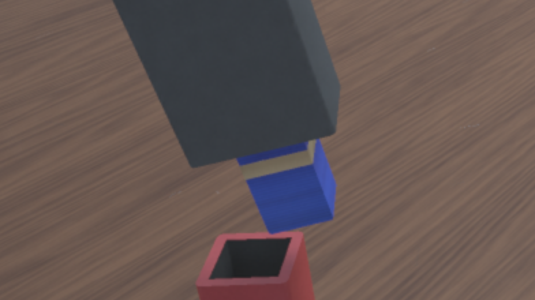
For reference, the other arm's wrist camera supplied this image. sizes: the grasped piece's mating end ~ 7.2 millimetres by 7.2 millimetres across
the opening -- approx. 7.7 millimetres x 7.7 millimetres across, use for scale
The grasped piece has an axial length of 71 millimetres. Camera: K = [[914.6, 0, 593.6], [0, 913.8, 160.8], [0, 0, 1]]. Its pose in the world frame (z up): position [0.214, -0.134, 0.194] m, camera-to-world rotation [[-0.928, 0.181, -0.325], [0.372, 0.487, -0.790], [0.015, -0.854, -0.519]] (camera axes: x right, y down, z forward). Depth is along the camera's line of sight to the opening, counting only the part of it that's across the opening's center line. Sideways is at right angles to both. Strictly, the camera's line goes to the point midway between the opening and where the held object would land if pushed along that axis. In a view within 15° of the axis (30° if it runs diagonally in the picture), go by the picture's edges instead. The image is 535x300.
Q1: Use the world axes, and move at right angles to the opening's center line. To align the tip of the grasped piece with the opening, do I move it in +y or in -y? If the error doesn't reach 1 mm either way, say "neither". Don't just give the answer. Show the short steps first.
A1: Move right ≈ -6.6 mm, along [-1.00, -0.01, -0.01]
Move away from the camera ≈ 1.5 mm, along [0.01, -1.00, -0.01]
y: -6.6 × -0.01 + 1.5 × -1.0 = -1.4 mm
Final answer: -y

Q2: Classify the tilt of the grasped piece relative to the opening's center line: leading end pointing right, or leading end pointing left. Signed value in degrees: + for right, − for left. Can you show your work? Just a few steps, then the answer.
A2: Leading end at (304, 210)
20 mm back along its center line: (241, 53)
If it were straight, that would be at (276, 49)
The difference has a component of 35.3 px left
At about 10.26 px/mm, that's 35.3 / 10.26 = 3.4 mm
Its tail end leans asin(3.4 / 20) = 10° that way, so its leading end points right
Final answer: 10

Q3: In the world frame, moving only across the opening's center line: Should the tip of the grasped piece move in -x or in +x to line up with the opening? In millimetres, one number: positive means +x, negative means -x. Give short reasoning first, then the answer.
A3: Move right ≈ -6.6 mm, along [-1.00, -0.01, -0.01]
Move away from the camera ≈ 1.5 mm, along [0.01, -1.00, -0.01]
x: -6.6 × -1.0 + 1.5 × 0.01 = 6.6 mm
Final answer: 6.6

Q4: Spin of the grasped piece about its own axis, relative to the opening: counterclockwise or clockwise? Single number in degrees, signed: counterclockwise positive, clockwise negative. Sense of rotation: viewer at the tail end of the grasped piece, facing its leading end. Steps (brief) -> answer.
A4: Across its leading end, its midline runs from (273, 218) to (335, 203)
Matched to the opening, that would run from (273, 216) to (335, 205)
So it's rolled about 6° counterclockwise
Final answer: 6

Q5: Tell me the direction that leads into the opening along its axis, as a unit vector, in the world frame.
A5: [0.01, 0.01, -1.00]

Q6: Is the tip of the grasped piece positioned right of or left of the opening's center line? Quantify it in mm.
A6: 6.6 mm right

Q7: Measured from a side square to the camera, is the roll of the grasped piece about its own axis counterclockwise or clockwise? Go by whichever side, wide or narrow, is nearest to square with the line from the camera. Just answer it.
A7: Clockwise

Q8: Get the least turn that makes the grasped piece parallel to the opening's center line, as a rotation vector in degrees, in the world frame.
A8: [-2, -10, 0]

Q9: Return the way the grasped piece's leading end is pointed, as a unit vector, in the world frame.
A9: [-0.17, 0.05, -0.98]
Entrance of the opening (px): (251, 257)
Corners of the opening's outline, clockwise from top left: (226, 239), (292, 237), (278, 276), (208, 279)
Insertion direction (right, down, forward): [-0.02, 0.86, 0.51]
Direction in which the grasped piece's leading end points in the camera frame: [0.16, 0.84, 0.52]
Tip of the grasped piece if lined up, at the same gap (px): (242, 215)
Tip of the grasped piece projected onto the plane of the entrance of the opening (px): (311, 252)
